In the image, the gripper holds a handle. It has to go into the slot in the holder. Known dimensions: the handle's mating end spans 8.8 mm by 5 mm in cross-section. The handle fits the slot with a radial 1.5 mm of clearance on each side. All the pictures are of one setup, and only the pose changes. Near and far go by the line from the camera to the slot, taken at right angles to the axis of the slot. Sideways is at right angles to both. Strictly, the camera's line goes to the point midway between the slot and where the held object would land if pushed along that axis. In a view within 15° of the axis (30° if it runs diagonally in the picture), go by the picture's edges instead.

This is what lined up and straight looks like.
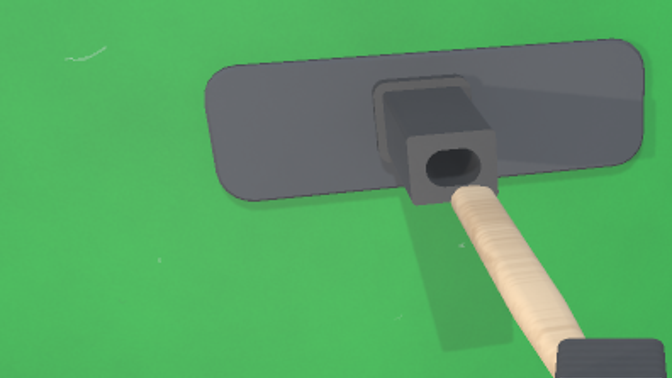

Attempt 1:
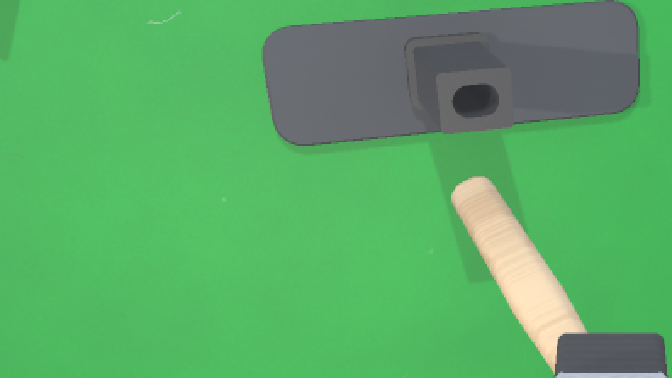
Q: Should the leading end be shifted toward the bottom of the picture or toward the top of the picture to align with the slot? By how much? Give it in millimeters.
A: Up, 1.8 mm
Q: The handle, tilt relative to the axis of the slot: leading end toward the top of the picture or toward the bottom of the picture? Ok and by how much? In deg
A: Up, 3°
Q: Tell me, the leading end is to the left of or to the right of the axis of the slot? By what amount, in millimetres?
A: Left, 14.7 mm
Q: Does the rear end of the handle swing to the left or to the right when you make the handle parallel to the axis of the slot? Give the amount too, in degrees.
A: 0°
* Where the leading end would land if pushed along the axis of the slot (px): (416, 112)

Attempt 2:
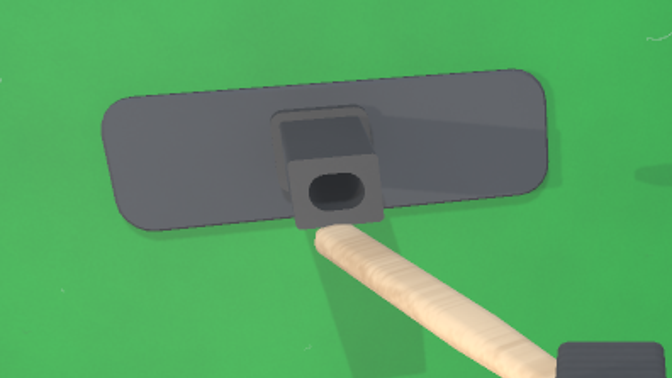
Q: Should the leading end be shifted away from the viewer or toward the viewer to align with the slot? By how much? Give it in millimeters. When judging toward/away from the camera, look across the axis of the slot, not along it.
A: Away, 0.7 mm
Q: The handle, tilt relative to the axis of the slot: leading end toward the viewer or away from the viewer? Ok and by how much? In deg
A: Toward, 4°
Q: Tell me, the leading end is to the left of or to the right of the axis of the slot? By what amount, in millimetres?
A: Left, 3.9 mm
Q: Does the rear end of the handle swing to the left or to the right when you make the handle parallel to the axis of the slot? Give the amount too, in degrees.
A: Left, 18°
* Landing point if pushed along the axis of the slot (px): (317, 193)

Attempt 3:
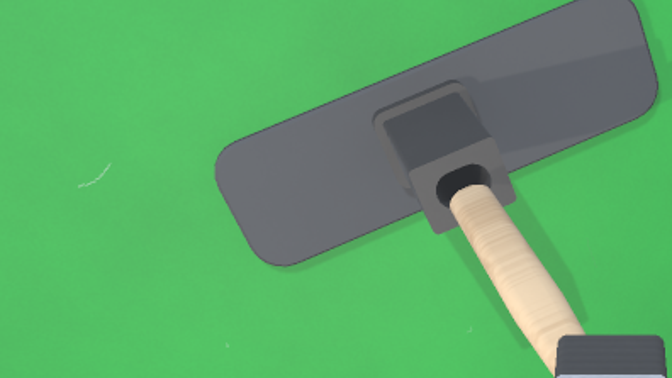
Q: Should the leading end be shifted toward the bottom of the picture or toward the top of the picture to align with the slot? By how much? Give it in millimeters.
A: Down, 0.6 mm
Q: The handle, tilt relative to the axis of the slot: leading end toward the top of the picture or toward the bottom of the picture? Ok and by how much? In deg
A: Down, 1°
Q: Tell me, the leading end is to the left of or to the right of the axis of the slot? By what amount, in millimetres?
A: Left, 0.6 mm
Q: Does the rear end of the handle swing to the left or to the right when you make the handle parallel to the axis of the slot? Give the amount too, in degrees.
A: 0°
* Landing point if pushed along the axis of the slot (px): (460, 184)

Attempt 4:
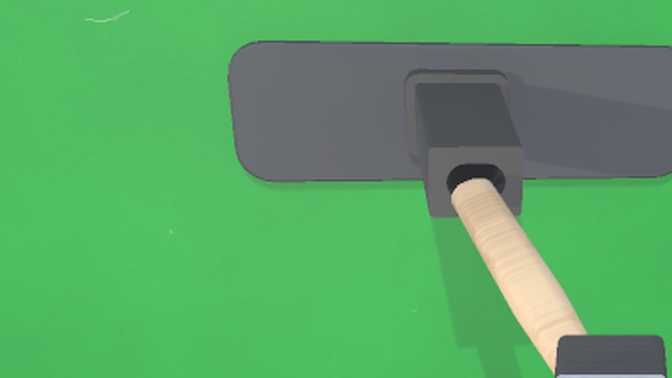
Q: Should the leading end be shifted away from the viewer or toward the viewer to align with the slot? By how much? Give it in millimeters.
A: Toward, 0.6 mm
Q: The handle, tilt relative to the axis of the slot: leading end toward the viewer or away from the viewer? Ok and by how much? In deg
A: Away, 4°
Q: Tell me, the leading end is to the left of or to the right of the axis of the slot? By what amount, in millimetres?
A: Left, 1.7 mm
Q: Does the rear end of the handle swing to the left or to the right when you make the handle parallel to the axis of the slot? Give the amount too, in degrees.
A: Left, 6°
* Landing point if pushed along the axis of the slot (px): (468, 187)

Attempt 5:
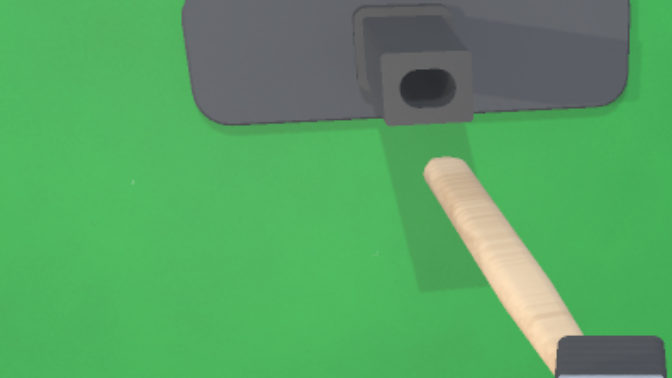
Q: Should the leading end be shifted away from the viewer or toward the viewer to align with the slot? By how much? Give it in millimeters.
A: Toward, 7.4 mm
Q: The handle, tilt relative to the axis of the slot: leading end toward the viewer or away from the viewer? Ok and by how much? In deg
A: Toward, 5°
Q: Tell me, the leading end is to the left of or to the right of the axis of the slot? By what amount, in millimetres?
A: Left, 5.0 mm
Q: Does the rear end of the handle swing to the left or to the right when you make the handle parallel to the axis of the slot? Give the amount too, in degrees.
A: Left, 3°
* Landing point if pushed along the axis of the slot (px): (423, 130)

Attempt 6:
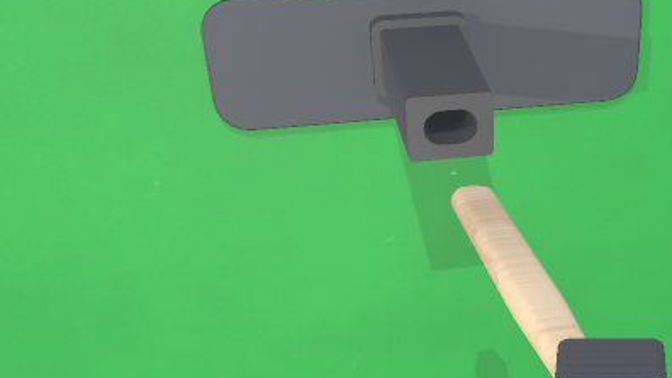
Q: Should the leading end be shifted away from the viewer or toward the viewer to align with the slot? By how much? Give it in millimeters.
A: Toward, 0.4 mm
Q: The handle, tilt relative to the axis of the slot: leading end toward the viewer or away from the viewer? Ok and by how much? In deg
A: Away, 10°
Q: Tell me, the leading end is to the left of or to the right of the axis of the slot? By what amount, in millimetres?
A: Left, 1.7 mm
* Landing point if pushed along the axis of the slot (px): (444, 131)
